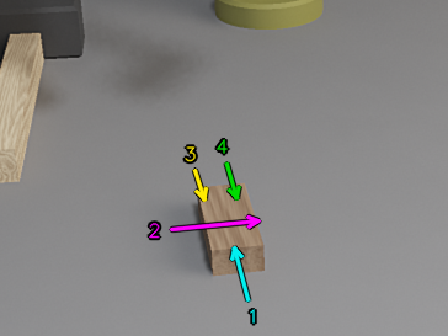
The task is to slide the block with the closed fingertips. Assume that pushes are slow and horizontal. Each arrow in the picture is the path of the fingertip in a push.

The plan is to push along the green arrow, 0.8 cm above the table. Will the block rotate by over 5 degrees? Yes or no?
No
